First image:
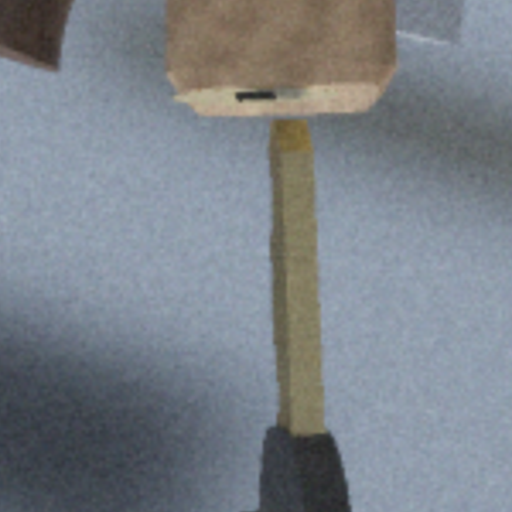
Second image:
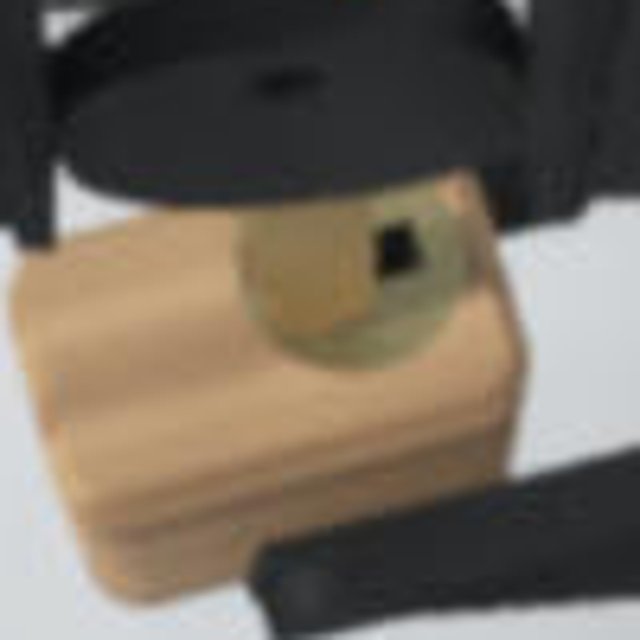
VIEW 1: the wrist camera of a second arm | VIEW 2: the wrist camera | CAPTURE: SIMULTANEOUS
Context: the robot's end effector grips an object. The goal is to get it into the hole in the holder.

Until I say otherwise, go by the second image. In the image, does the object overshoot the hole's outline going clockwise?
Yes.

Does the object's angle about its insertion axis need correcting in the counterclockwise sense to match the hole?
Yes.

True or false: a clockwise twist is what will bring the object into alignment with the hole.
False

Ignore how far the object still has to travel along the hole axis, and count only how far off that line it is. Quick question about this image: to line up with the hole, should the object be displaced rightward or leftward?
It should be displaced rightward.

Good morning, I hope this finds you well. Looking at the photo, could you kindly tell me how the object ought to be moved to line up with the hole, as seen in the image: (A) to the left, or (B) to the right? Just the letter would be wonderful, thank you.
B

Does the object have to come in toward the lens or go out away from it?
out
